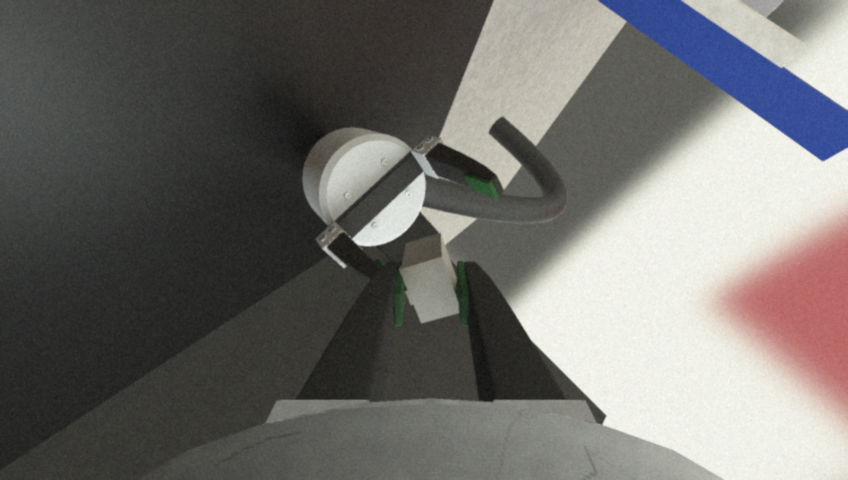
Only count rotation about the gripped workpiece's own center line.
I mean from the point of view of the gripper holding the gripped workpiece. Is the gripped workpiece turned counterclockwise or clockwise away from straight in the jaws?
counterclockwise

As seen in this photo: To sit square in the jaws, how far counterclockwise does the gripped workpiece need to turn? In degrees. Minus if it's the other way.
-19

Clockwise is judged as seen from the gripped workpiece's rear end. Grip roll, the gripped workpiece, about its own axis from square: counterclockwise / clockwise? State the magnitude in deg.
counterclockwise, 19 degrees

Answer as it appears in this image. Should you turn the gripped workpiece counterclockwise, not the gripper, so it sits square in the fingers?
no
